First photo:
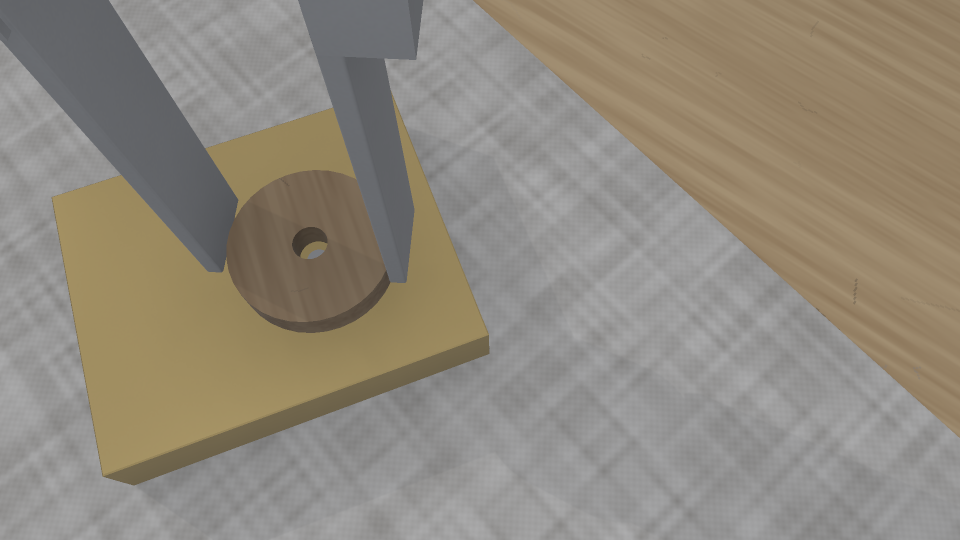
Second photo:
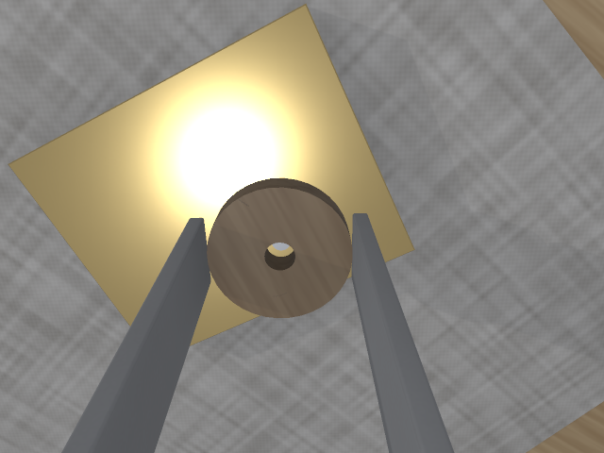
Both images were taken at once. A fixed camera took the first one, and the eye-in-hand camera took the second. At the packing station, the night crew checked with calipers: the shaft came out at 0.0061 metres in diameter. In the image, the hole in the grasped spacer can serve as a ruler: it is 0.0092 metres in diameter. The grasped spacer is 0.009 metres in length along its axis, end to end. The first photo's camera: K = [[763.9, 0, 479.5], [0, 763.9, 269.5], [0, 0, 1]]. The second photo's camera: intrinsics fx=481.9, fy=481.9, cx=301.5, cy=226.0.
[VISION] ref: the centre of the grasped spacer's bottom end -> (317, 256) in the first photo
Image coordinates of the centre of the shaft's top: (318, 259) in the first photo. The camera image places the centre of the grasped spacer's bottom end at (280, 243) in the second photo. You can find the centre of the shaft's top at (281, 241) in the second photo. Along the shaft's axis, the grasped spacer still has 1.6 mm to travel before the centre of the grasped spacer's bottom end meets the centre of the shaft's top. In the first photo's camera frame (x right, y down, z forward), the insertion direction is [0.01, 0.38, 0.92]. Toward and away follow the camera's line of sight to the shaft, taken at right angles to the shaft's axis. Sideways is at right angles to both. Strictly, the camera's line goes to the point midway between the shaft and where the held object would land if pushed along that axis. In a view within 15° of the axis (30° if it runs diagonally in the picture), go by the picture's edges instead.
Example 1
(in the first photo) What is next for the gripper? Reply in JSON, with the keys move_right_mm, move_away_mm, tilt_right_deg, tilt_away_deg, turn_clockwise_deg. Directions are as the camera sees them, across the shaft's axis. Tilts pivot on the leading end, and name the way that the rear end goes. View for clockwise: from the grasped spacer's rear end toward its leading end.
{"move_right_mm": -0.1, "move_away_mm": -0.1, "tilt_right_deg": 0, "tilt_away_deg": 0, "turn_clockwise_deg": 0}
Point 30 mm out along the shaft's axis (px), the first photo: (292, 209)
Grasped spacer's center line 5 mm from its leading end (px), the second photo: (280, 250)
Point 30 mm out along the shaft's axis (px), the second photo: (277, 290)
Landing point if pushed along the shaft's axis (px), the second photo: (281, 241)
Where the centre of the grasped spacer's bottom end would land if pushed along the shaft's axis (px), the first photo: (318, 259)
